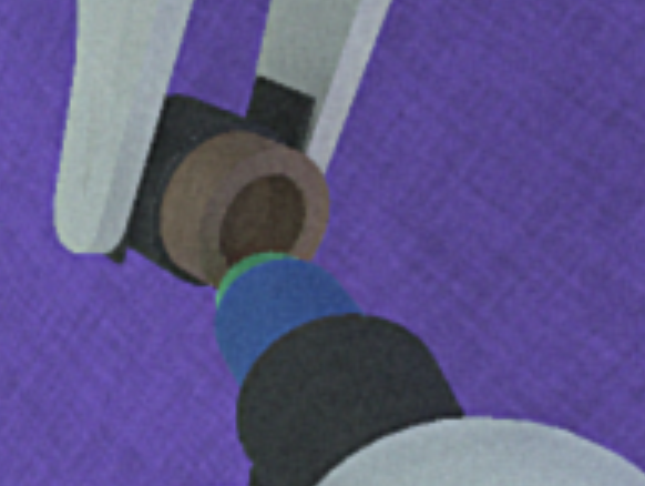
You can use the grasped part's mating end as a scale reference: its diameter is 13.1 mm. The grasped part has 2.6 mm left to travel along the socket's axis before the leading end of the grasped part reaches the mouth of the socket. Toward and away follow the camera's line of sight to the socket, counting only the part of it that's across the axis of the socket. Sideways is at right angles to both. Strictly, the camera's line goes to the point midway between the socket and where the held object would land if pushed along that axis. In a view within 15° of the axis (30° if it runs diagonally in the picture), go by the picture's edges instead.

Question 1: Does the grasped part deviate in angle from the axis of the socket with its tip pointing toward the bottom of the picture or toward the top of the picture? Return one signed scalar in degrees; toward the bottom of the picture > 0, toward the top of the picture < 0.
-11
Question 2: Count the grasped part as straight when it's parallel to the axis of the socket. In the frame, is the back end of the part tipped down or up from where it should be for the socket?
down
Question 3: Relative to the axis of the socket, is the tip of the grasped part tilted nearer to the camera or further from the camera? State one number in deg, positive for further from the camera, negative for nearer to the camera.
20
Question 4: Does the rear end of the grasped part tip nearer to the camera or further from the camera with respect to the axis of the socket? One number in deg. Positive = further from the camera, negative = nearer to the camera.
-20
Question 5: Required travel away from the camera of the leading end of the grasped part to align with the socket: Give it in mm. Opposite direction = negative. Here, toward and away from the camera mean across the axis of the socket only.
-4.0
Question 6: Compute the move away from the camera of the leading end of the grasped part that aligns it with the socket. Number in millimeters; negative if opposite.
-4.0
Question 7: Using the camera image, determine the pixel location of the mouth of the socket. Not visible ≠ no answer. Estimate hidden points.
(265, 225)
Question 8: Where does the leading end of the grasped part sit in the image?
(265, 297)
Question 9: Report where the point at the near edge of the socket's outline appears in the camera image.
(230, 205)
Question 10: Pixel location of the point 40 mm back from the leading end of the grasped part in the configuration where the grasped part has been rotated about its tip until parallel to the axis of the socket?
(511, 442)
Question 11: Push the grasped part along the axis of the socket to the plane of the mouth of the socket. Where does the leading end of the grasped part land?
(253, 290)
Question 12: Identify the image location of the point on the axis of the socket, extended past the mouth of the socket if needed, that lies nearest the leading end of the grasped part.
(277, 231)
